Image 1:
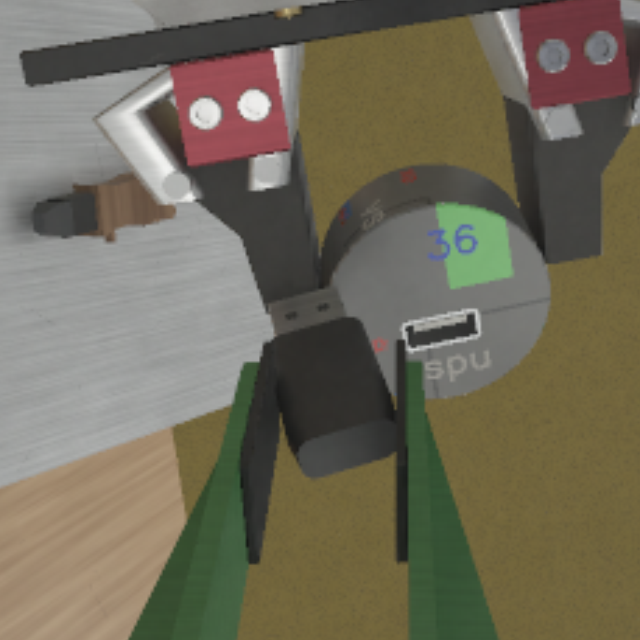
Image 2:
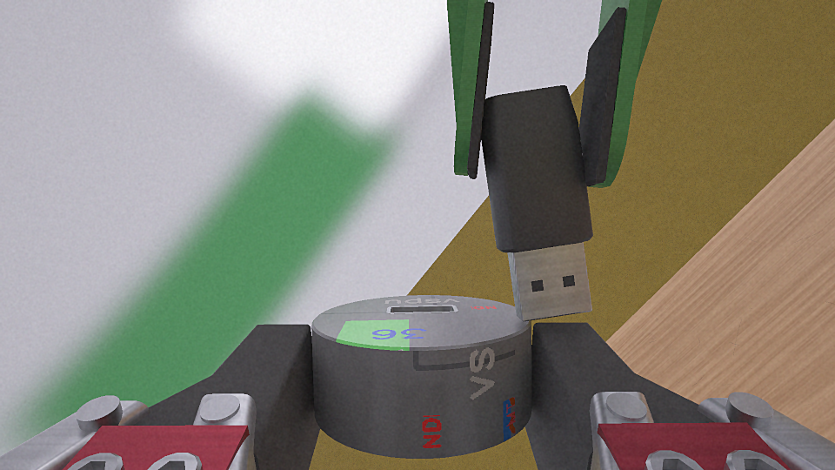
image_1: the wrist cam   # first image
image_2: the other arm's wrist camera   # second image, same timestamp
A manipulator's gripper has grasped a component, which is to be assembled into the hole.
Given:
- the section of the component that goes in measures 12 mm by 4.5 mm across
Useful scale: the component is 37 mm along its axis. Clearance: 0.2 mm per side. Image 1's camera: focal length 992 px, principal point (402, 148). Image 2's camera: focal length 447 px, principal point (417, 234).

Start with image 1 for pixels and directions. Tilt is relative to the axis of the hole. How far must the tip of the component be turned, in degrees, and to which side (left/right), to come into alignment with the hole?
8 degrees, right

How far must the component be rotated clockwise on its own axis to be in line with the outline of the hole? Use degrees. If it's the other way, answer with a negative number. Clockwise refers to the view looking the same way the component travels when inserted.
-1
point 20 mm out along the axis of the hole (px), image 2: (420, 208)
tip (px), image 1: (304, 304)
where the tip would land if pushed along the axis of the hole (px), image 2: (553, 321)
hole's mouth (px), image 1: (441, 330)
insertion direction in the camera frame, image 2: [0.02, 1.00, 0.06]

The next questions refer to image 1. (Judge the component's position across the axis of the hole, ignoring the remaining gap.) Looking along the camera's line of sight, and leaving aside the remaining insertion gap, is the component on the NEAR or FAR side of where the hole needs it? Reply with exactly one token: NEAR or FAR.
NEAR

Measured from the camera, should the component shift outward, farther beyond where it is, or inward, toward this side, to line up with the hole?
Outward

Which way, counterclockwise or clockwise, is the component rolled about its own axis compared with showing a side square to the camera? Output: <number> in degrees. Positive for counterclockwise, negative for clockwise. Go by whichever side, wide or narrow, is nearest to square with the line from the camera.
-4
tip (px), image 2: (553, 313)
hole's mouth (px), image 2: (422, 309)
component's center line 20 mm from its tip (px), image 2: (537, 198)
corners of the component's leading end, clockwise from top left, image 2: (516, 316), (582, 305), (593, 311), (522, 322)
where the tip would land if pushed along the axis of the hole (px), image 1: (303, 300)
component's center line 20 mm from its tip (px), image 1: (325, 373)
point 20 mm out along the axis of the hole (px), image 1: (461, 402)
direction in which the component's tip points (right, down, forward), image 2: [0.15, 0.99, 0.05]

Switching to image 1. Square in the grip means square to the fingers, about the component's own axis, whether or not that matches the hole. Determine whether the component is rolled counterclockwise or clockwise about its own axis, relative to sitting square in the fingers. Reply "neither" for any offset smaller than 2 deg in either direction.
counterclockwise
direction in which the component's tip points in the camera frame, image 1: [-0.25, -0.38, 0.89]

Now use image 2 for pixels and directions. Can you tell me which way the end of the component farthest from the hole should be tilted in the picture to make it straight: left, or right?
Right

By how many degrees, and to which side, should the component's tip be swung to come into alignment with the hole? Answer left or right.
8 degrees, left
